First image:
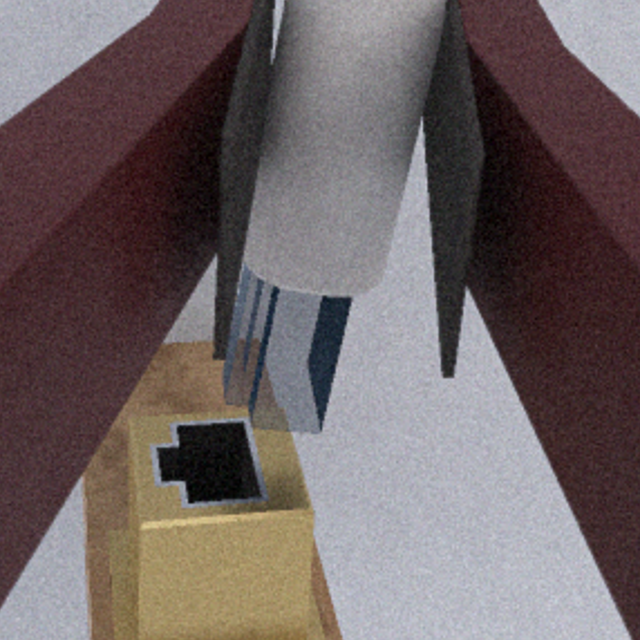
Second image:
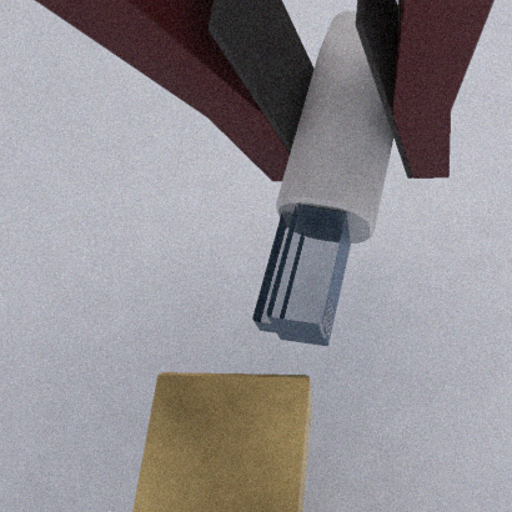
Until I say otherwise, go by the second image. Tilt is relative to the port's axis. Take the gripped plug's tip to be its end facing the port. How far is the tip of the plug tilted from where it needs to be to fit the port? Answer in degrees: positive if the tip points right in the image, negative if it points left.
-8°
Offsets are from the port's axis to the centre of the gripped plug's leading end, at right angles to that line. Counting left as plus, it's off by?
-5.8 mm
